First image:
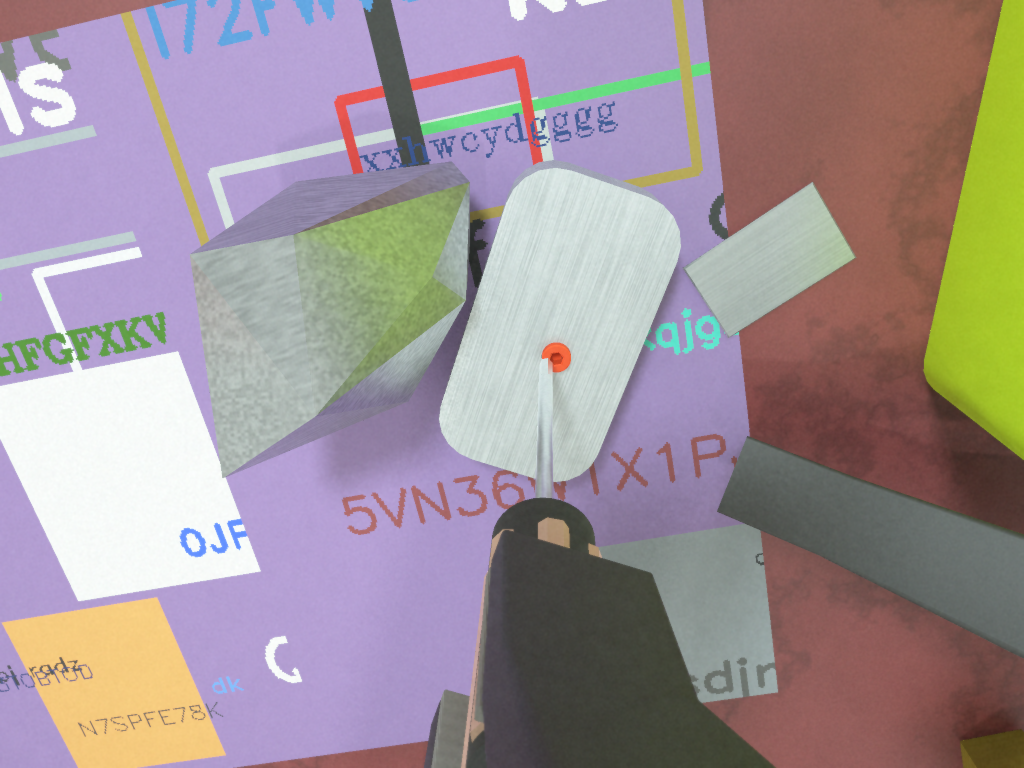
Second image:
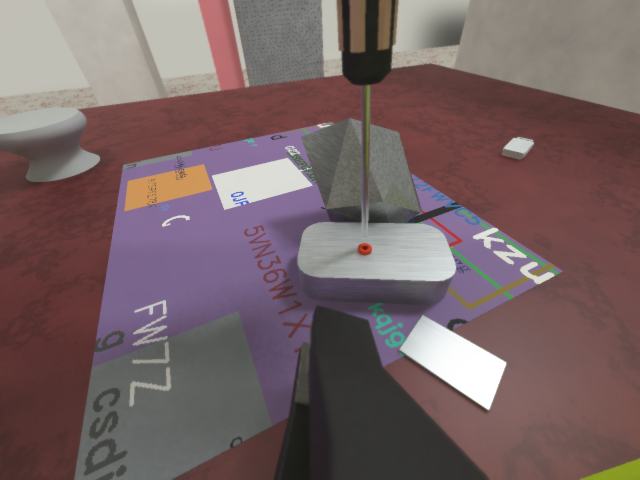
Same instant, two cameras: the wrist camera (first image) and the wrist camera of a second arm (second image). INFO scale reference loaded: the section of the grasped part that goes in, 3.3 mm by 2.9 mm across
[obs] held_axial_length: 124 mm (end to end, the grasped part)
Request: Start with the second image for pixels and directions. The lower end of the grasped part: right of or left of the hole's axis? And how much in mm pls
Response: 0.5 mm left

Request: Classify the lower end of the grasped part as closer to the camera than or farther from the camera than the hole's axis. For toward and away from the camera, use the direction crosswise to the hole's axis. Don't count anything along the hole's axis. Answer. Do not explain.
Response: Farther

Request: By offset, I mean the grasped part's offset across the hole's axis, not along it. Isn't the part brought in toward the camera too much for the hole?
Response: No

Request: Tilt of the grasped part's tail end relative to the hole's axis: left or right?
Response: Left

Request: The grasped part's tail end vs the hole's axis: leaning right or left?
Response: Left
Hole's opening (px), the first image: [556, 359]
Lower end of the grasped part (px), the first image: [546, 363]
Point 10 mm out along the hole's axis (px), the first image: [557, 372]
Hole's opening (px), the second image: [364, 247]
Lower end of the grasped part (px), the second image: [364, 236]
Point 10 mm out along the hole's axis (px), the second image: [366, 232]
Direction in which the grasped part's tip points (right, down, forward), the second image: [0.09, 0.74, 0.66]
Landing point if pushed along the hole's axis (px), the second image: [364, 243]
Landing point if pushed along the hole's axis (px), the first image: [545, 356]
